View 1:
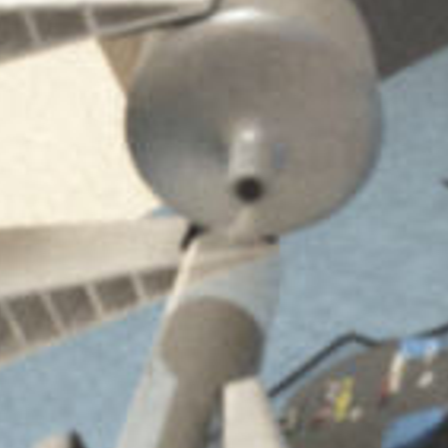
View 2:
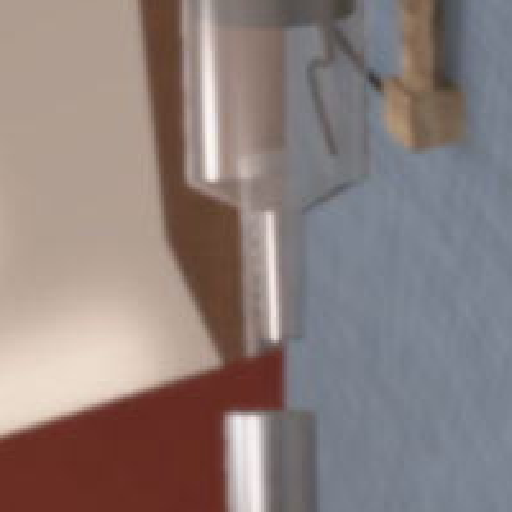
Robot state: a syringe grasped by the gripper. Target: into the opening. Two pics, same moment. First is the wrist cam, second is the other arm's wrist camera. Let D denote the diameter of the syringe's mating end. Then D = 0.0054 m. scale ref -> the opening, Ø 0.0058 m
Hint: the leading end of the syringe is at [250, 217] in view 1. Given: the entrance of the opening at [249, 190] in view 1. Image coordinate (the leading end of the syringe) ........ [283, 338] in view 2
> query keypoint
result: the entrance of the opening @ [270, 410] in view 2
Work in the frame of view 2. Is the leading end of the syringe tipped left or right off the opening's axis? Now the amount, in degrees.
0°
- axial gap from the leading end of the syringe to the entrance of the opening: 7.2 mm
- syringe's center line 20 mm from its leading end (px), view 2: [277, 136]
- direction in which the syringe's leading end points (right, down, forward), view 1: [0.18, -0.76, 0.62]
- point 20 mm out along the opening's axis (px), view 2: [263, 211]
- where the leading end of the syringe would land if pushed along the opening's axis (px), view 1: [251, 196]

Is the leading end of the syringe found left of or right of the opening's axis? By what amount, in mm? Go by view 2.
1.5 mm right
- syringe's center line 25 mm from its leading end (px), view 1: [224, 302]
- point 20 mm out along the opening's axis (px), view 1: [246, 250]

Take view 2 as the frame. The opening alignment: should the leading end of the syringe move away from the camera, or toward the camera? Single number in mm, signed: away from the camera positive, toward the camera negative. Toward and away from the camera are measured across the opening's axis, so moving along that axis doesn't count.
-0.1

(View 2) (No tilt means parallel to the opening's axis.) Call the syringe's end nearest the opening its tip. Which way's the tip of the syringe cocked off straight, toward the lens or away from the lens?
Away

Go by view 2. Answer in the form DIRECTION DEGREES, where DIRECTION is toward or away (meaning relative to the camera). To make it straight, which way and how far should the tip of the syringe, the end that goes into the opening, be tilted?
toward 9
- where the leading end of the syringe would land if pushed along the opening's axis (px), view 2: [285, 410]
